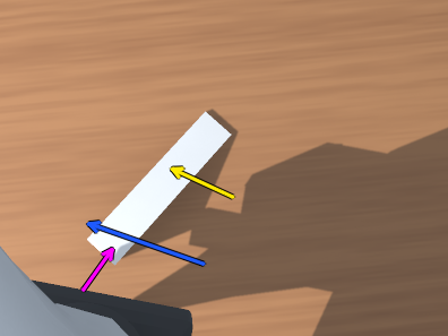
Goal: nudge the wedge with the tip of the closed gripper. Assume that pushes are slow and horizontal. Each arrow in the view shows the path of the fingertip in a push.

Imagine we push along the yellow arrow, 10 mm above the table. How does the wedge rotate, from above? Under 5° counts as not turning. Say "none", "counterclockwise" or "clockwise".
counterclockwise
